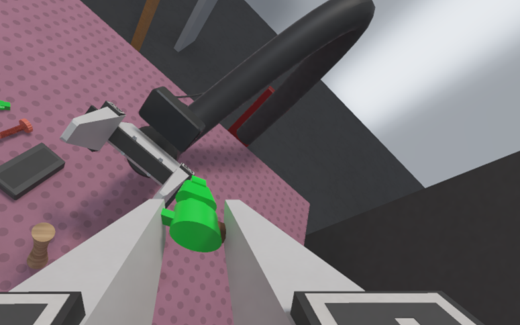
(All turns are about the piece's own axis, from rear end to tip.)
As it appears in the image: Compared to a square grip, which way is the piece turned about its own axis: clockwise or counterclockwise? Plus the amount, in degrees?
Clockwise, 20.7°

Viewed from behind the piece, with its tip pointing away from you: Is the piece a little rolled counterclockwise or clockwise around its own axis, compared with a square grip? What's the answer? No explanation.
Clockwise

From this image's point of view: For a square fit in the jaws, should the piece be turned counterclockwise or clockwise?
Counterclockwise
